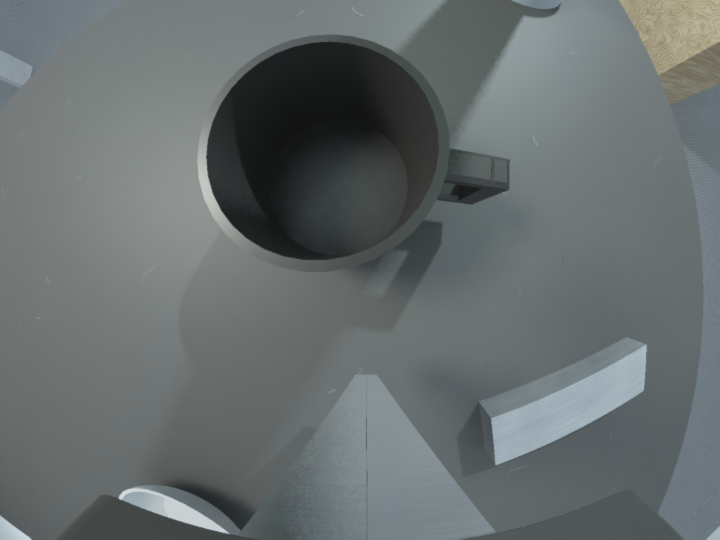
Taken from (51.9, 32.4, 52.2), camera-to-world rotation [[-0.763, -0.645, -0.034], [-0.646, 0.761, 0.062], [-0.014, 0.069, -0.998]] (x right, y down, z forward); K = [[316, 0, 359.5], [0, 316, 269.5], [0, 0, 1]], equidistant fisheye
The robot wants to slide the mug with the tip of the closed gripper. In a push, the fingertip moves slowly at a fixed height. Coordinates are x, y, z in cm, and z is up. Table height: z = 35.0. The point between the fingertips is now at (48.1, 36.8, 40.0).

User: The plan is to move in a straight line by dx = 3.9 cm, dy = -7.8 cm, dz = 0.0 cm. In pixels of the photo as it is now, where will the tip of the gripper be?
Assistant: (419, 182)

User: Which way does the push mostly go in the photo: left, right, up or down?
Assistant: up

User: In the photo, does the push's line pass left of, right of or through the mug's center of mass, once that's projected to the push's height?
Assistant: Right of it

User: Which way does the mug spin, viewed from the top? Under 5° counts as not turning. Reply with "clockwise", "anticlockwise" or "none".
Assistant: anticlockwise
